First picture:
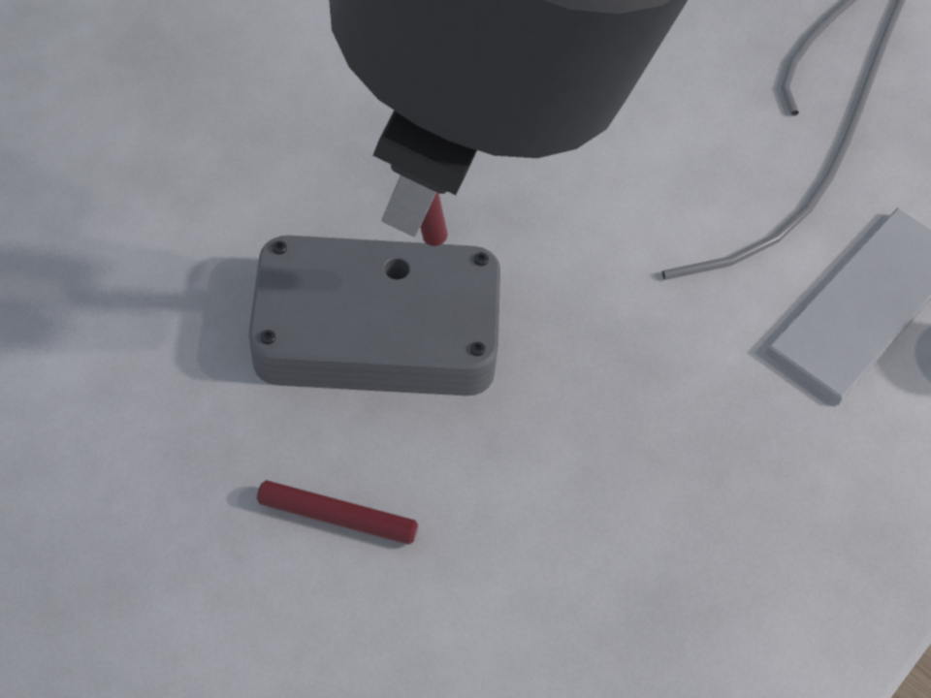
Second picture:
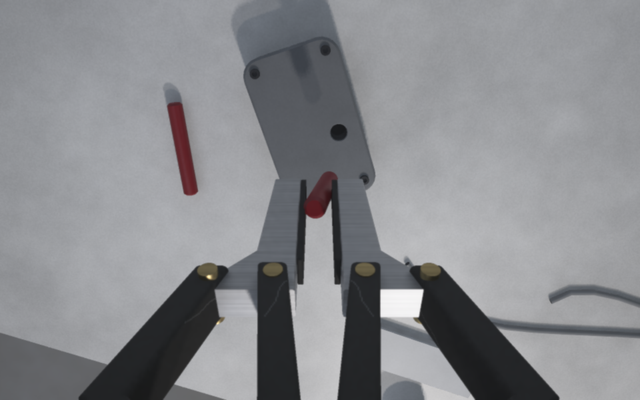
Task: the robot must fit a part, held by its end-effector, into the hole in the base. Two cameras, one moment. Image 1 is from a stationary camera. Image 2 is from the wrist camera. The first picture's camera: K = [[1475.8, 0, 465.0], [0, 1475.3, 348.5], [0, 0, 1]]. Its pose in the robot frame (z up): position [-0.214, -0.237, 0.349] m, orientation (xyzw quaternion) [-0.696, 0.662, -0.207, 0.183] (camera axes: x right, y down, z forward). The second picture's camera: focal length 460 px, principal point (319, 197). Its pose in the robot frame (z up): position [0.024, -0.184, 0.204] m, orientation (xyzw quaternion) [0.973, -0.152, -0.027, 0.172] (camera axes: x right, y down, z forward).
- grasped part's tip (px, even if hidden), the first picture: (435, 237)
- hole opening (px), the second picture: (338, 132)
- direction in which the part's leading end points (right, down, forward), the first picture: [0.10, 0.46, 0.88]
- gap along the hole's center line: 26.2 mm
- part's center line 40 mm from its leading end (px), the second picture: (315, 206)
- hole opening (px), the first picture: (396, 268)

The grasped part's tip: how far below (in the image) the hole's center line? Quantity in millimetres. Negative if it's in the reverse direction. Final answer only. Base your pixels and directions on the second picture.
12.1
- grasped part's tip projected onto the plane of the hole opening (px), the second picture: (328, 160)
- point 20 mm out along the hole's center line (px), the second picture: (340, 143)
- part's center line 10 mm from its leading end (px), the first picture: (430, 216)
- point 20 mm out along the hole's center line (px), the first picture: (397, 224)
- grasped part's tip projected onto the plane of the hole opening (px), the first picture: (432, 294)

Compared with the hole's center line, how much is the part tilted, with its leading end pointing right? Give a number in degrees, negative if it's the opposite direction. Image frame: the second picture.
7
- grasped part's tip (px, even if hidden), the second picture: (329, 179)
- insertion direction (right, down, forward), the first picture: [-0.05, 0.53, 0.85]

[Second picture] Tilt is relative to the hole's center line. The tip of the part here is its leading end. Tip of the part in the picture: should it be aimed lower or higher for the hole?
higher

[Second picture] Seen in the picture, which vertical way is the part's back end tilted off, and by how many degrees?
Up, 7°
